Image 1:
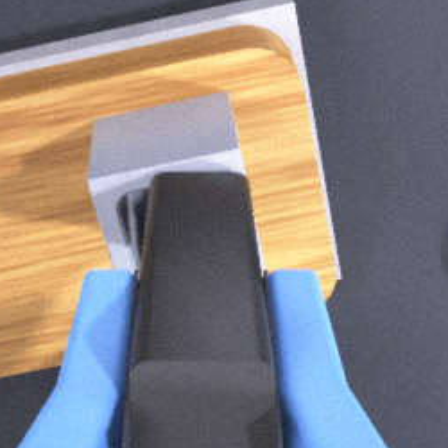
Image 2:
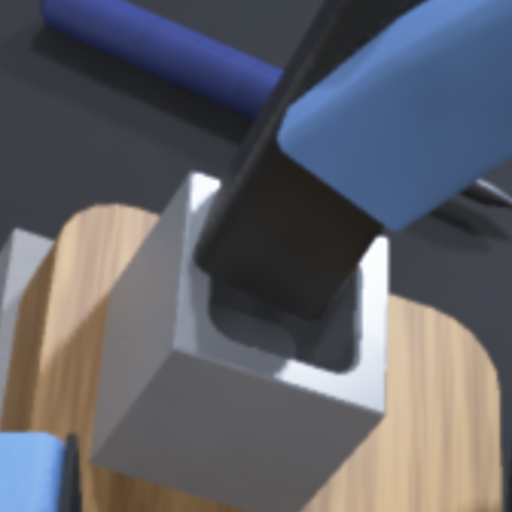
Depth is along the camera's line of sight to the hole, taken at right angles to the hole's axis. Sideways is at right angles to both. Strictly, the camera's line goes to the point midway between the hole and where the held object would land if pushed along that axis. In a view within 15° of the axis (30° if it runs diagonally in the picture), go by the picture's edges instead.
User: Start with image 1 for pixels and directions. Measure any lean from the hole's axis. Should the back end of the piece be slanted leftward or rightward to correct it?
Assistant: It should be slanted rightward.
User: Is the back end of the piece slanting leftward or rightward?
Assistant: It slants leftward.
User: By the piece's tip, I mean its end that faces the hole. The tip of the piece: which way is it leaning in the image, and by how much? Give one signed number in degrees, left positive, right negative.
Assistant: -2°
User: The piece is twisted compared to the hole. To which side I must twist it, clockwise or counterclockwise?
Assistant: Counterclockwise
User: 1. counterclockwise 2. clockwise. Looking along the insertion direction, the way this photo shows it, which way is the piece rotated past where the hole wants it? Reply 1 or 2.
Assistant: 2
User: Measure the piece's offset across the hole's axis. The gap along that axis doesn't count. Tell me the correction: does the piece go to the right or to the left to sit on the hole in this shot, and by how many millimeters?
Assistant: To the left, 4 millimeters
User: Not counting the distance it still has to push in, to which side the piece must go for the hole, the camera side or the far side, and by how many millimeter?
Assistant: To the far side, 4 mm.
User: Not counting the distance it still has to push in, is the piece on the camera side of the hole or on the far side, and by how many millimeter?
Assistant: On the camera side, 4 mm.
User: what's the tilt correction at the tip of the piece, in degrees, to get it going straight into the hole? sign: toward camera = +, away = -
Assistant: +4°
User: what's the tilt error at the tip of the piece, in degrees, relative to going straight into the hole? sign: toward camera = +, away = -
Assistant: -4°
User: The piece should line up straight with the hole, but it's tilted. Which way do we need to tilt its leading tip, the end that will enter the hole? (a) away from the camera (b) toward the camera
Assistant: b
